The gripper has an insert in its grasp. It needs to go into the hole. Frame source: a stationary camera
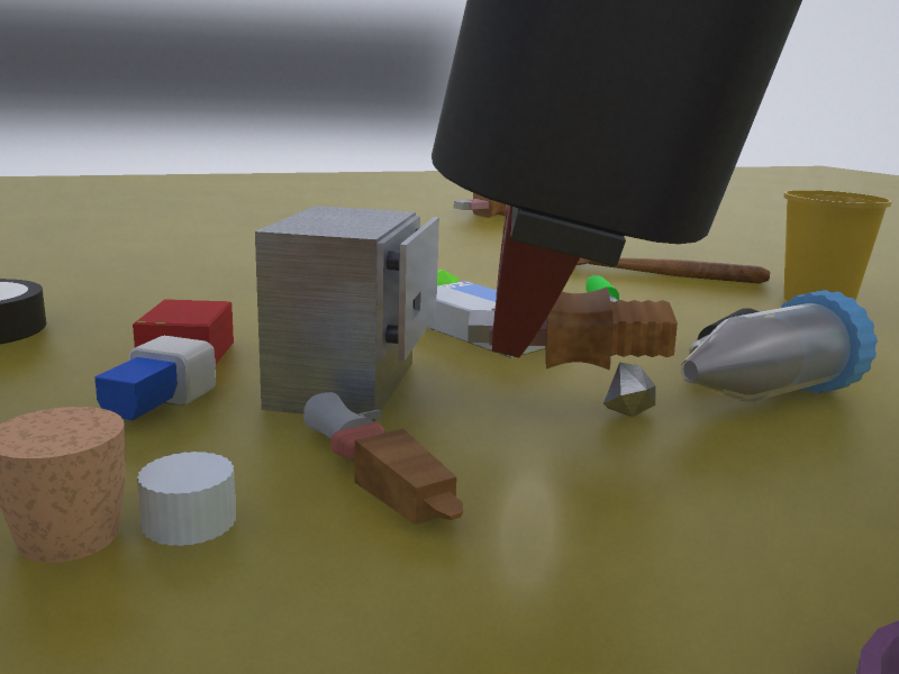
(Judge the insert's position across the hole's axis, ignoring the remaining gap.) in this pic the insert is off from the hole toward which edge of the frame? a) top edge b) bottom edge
b

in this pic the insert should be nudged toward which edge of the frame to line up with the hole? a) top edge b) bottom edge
a

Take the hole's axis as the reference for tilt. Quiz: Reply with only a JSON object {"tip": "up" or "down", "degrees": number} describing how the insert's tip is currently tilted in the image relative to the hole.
{"tip": "down", "degrees": 4}

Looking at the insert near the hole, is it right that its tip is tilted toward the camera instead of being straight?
Yes
